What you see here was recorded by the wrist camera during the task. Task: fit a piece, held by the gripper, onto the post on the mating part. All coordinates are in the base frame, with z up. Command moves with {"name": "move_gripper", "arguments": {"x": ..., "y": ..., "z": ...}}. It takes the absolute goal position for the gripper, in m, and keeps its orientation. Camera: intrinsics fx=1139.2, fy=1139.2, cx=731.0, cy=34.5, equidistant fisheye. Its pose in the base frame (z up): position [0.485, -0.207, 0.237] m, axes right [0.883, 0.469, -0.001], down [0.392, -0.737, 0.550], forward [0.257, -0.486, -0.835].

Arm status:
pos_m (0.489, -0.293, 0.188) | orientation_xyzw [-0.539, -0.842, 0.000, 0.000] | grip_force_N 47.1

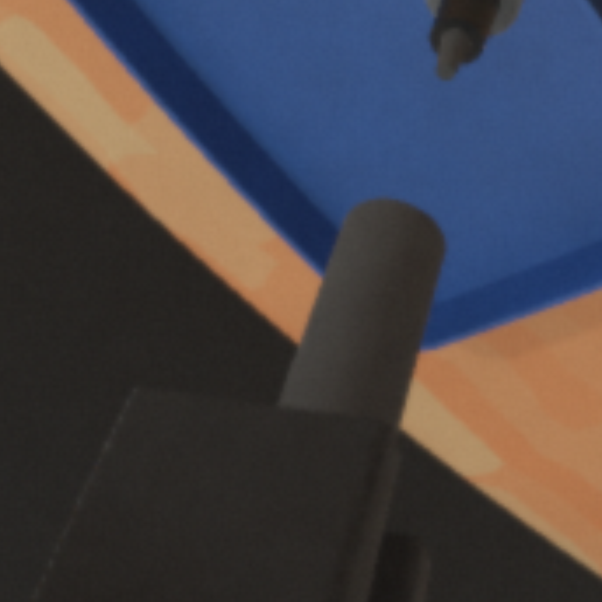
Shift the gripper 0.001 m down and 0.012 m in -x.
{"name": "move_gripper", "arguments": {"x": 0.477, "y": -0.293, "z": 0.187}}

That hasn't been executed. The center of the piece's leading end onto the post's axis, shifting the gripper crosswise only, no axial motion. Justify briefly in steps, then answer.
Now at (0.489, -0.293, 0.188)
Move by (-0.001, 0.001, 0.000)
x: 0.489 - 0.001 = 0.488
y: -0.293 + 0.001 = -0.292
z: 0.188 + 0.000 = 0.188
Final answer: {"name": "move_gripper", "arguments": {"x": 0.488, "y": -0.292, "z": 0.188}}
